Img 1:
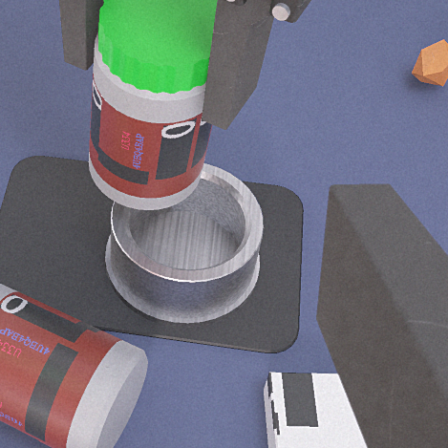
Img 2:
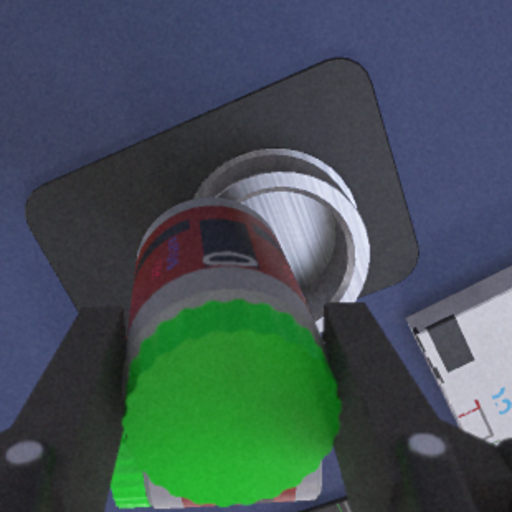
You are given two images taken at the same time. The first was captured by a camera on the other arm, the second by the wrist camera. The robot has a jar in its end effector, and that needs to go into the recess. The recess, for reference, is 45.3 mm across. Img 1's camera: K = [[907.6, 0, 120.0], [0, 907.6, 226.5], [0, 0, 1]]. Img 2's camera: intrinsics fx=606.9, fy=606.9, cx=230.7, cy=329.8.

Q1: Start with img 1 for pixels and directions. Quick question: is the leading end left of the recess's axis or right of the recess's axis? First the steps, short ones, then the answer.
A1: Leading end at [145, 166], recess at [187, 217]
Gap along the axis ≈ 13.0 mm
Pushed straight in, it lands at [143, 187]
Its miss has a component of 46.3 px left
Scale that way ≈ 2.58 px/mm
Offset = 46.3 / 2.58 = 17.9 mm
So: Left
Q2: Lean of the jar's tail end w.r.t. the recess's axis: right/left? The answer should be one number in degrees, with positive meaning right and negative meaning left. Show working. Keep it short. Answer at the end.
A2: Leading end at [145, 166]
50 mm back along its center line: [157, 76]
If it were straight, that would be at [151, 69]
The difference has a component of 7.1 px right
At about 2.97 px/mm, that's 7.1 / 2.97 = 2.4 mm
Its tail end leans asin(2.4 / 50) = 3° that way, so its leading end points left
So: 3
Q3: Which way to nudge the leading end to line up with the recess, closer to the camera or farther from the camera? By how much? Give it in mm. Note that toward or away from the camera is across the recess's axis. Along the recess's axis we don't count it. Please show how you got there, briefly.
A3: Img 1: leading end at [145, 166], recess at [187, 217]
Img 2: leading end at [209, 266], recess at [278, 263]
Let g be the gap along the axis, d the offset away from img 1's camera, and s the offset to the right in img 1
s ≈ -18.0 mm
In img 1 it looks 17.5 mm out along the axis: 0.62 g + 0.79 d + 0.03 s = 17.5
In img 2 it looks -4.3 mm out along the axis: 0.36 g - 0.92 d - 0.16 s = -4.3
Solving: g = 12.8 mm, d = 12.8 mm
So: Closer, 12.8 mm
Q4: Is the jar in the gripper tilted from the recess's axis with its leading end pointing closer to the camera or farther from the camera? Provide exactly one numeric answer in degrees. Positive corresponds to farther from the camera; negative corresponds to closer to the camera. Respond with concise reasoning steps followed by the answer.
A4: If it were straight, the jar would be seen about 41° from end-on
It's seen about 37° from end-on
Its tail end leans 41 - 37 = 4° closer to the camera, so its leading end points farther from the camera
So: 4
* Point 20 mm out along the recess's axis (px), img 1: [191, 184]
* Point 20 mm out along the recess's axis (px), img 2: [284, 287]
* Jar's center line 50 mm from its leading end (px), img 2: [222, 352]
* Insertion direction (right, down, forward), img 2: [-0.02, -0.45, 0.89]
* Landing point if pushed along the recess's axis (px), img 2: [210, 252]
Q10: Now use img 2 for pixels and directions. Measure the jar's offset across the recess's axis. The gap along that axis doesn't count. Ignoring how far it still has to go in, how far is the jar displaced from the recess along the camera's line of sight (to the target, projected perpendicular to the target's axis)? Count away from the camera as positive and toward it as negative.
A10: -6.4 mm
